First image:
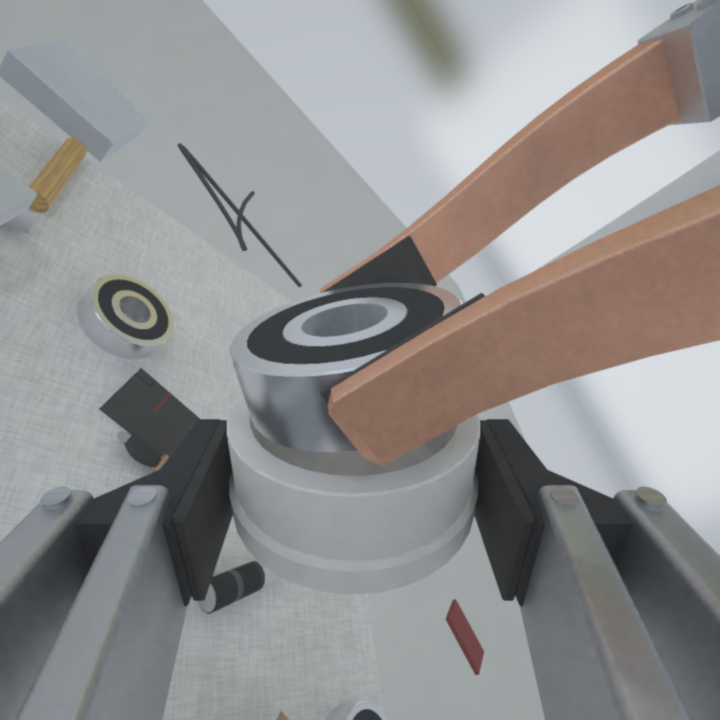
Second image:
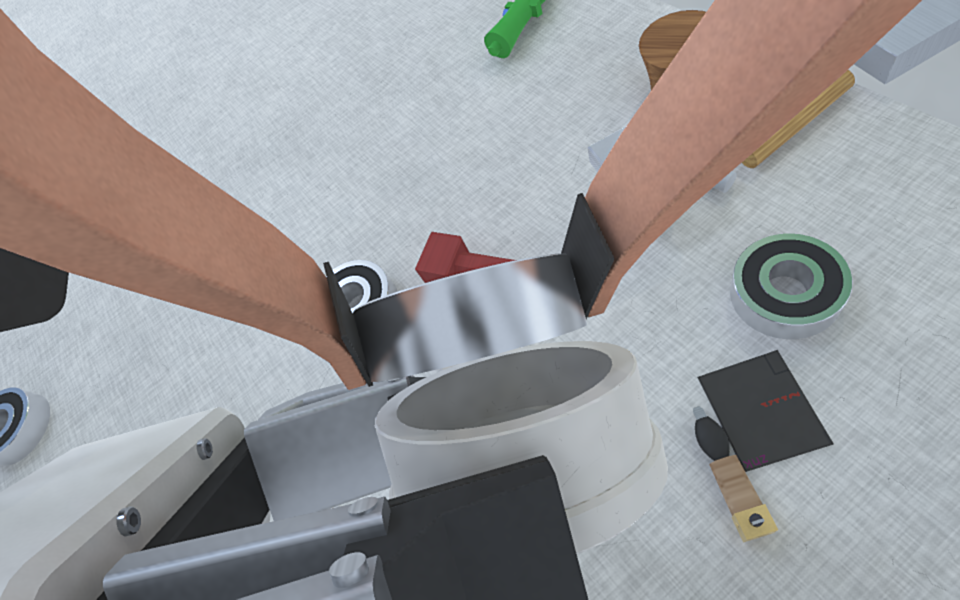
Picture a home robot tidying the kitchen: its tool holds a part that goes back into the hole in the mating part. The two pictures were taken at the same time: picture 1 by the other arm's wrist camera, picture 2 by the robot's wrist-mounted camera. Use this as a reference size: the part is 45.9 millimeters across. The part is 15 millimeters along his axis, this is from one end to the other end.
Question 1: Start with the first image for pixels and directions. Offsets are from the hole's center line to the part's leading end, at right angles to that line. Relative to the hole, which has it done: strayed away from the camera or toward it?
toward
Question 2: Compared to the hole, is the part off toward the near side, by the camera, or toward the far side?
Toward the near side, 3.2 mm.
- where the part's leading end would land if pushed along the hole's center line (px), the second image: (488, 387)
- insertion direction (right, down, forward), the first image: [0.00, 0.90, 0.43]
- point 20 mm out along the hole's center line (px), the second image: (479, 292)
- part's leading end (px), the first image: (357, 383)
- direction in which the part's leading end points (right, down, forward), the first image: [0.18, 0.89, 0.42]
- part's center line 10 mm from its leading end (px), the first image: (348, 340)
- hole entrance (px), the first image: (353, 407)
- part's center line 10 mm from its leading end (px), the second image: (466, 305)
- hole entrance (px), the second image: (502, 382)
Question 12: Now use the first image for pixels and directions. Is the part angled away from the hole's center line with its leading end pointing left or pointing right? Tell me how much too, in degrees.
10° right
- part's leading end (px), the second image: (478, 352)
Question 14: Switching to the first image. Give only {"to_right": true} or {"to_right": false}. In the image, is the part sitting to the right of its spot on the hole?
{"to_right": true}
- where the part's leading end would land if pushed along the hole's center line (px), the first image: (357, 414)
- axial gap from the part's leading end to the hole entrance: 7.9 mm
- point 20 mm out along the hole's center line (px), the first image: (353, 324)
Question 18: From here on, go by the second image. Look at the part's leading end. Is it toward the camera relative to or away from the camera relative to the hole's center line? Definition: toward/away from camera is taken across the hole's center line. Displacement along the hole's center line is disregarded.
toward
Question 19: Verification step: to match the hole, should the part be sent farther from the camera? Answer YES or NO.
YES
